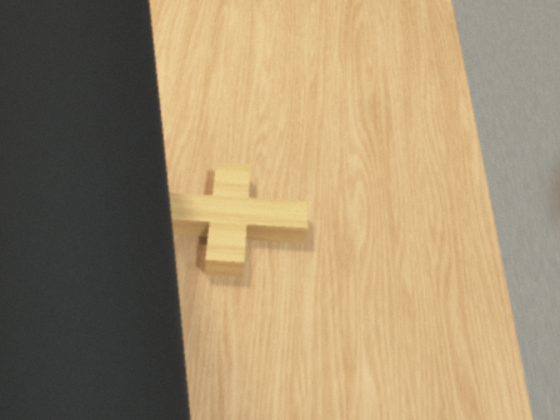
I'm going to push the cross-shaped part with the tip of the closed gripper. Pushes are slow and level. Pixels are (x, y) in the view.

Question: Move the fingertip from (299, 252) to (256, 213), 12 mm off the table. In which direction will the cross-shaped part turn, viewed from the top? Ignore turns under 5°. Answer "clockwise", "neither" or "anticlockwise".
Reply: anticlockwise
